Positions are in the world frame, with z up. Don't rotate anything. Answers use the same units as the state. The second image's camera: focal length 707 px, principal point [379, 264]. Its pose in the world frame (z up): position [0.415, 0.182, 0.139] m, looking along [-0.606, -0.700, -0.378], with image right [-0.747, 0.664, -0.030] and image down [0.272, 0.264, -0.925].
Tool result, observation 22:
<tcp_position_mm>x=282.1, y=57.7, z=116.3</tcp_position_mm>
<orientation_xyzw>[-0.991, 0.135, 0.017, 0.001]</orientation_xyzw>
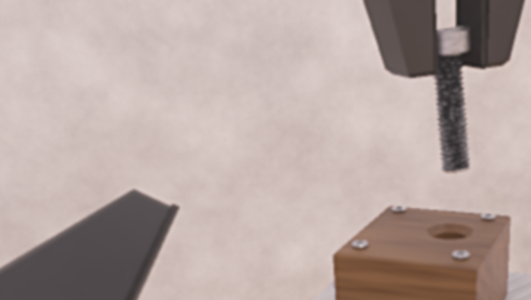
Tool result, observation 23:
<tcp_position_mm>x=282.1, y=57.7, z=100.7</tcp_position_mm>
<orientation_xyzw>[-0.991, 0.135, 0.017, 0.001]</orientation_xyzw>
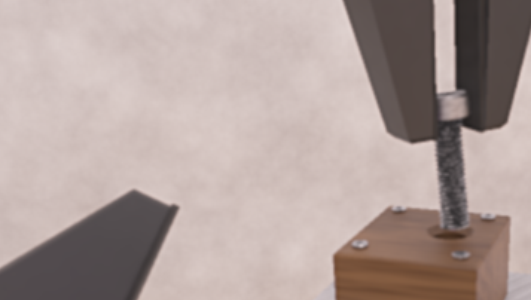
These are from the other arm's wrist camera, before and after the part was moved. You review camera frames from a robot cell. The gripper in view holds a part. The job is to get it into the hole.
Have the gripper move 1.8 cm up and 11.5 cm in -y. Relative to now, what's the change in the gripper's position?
x=0.0, y=-115.0, z=18.0
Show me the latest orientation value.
[-0.991, 0.135, 0.017, 0.001]
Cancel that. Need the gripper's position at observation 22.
x=282.1, y=57.7, z=116.3
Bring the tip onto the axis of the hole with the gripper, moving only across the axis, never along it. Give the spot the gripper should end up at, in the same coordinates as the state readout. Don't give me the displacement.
x=281.5, y=55.3, z=100.7
